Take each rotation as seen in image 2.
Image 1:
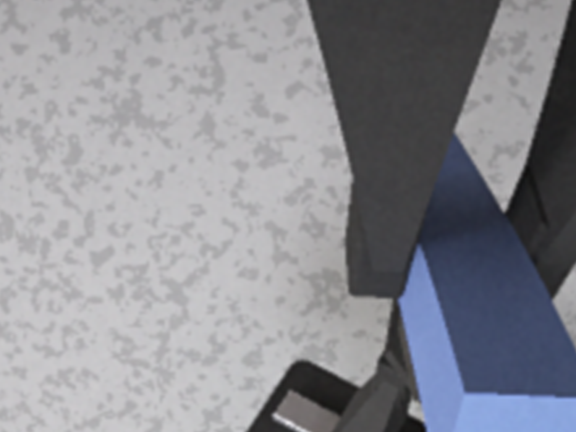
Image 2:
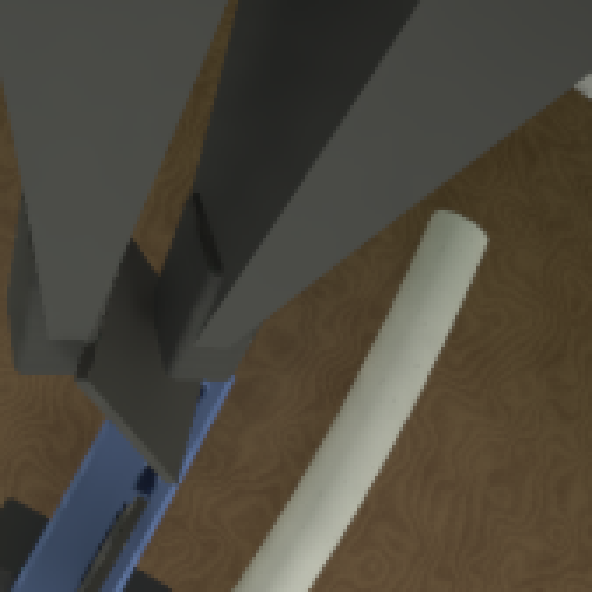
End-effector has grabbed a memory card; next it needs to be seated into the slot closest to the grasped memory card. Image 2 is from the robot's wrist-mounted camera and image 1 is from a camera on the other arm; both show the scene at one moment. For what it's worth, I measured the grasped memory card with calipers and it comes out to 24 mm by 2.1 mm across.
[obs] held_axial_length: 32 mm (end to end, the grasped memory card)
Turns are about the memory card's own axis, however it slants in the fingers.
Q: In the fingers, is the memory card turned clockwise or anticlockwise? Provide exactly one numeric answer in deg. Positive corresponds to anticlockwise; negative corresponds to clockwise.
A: -24
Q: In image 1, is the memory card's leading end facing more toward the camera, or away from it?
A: toward
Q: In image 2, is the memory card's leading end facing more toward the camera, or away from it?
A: away
